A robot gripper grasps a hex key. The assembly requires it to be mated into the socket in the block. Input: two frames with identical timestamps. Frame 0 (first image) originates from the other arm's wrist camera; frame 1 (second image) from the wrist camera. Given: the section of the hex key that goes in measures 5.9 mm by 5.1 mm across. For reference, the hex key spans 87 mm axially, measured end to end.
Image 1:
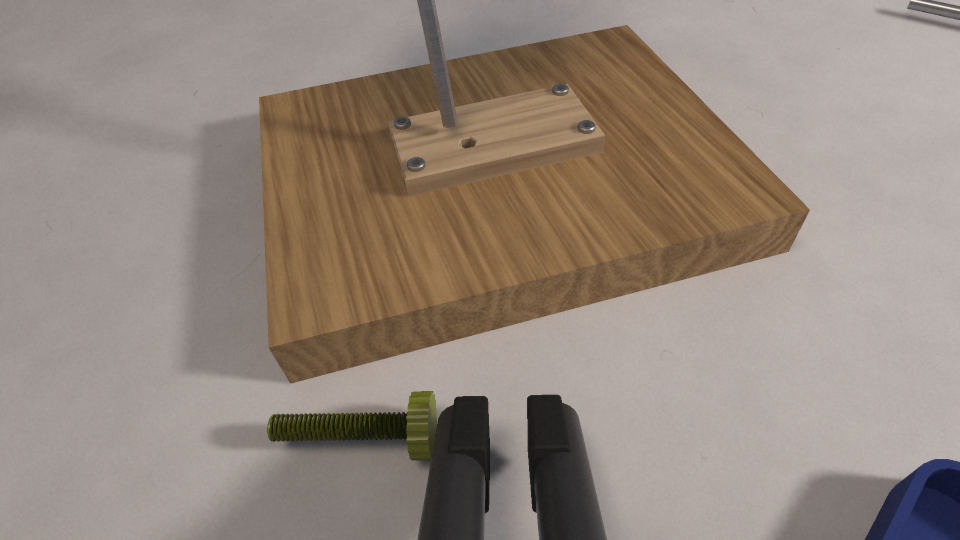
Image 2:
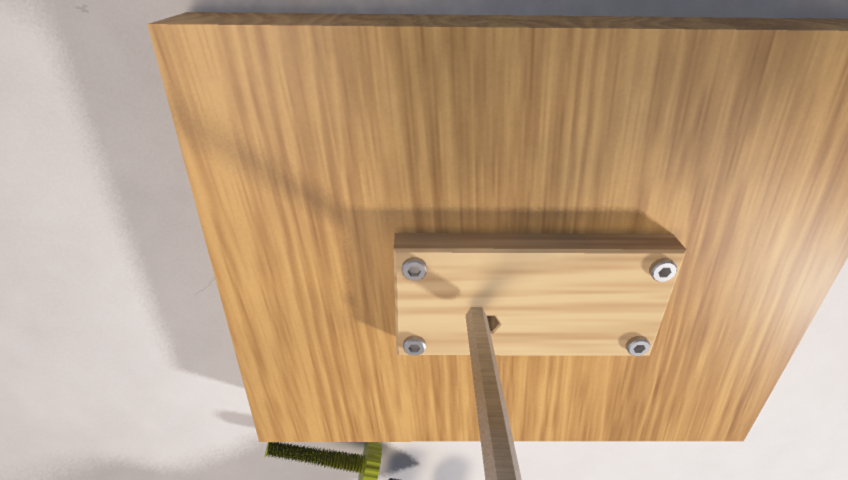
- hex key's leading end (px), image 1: (450, 125)
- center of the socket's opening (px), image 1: (467, 142)
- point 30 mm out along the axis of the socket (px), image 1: (460, 69)
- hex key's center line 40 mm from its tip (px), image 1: (428, 14)
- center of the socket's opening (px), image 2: (488, 324)
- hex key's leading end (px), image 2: (475, 314)
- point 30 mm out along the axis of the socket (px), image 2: (503, 409)
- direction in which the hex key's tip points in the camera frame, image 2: [0.03, -0.30, 0.95]
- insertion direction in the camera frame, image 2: [-0.01, -0.53, 0.85]
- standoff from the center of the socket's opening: 4.0 mm
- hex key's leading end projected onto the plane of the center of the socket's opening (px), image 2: (474, 305)
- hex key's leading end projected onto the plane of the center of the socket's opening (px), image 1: (451, 134)

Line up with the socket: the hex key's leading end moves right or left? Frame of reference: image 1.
right

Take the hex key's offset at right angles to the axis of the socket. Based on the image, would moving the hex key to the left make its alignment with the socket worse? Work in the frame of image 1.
Yes

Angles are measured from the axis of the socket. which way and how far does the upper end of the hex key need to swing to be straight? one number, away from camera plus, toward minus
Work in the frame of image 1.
-13°

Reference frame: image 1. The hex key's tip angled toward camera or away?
toward

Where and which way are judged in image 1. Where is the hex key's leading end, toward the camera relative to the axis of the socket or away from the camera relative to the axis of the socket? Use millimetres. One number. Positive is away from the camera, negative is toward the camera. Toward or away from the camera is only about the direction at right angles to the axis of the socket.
6.1

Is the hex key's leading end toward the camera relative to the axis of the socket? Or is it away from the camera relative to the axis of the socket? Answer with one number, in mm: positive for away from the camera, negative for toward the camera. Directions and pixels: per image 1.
6.1

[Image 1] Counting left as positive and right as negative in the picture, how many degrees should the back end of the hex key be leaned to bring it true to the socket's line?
-5°

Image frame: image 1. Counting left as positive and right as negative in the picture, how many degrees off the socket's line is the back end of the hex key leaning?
5°
